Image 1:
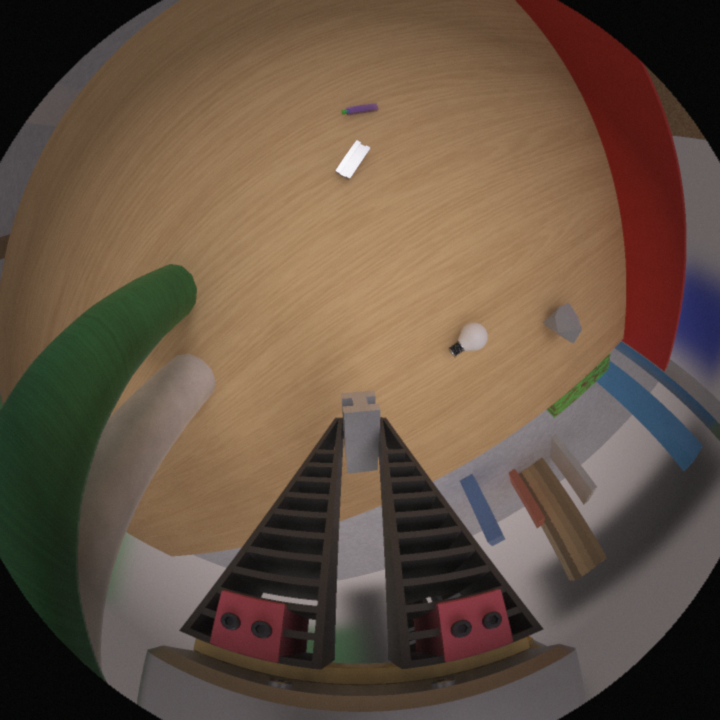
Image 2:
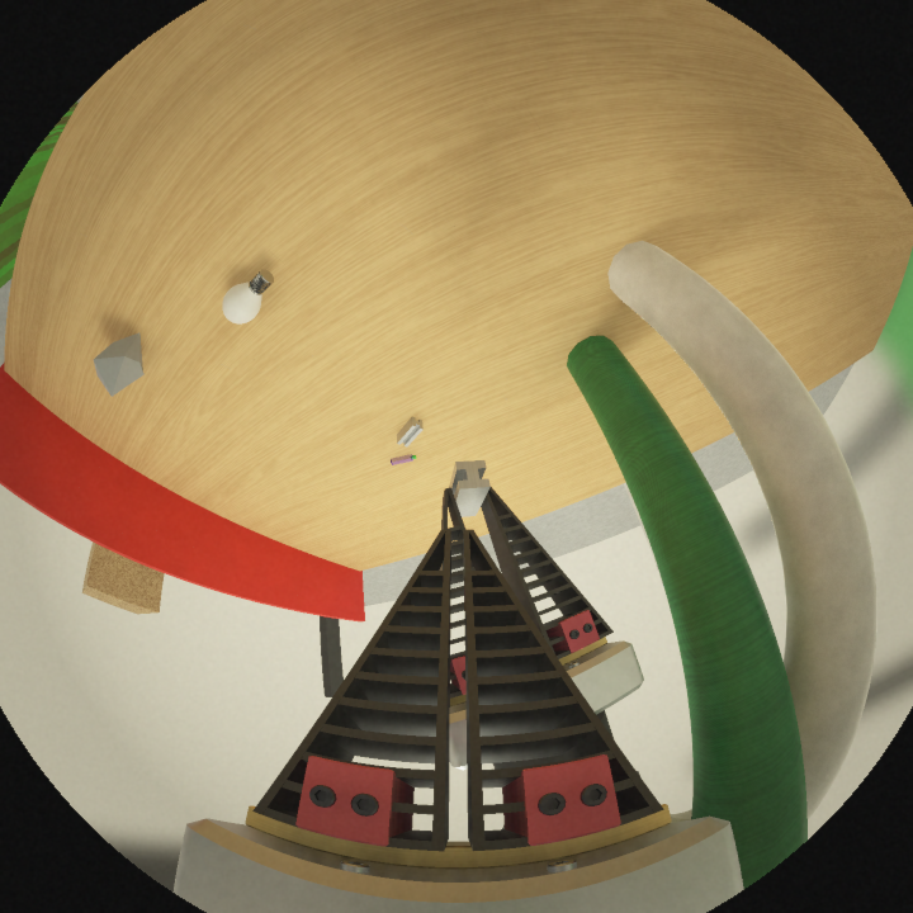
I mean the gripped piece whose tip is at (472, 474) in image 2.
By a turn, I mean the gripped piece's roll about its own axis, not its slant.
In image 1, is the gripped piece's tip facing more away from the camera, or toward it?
away
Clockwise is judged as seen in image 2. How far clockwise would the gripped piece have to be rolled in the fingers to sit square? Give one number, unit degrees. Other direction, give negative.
-7.9
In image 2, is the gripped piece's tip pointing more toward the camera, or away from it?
toward
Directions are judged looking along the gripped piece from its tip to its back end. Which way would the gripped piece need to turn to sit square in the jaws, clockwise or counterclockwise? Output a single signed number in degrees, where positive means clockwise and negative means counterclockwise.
-7.9
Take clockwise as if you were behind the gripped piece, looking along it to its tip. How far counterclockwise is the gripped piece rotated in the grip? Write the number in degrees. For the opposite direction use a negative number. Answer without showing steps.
7.9
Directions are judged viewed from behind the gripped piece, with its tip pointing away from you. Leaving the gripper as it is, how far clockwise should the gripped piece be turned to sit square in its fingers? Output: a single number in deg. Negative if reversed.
7.9
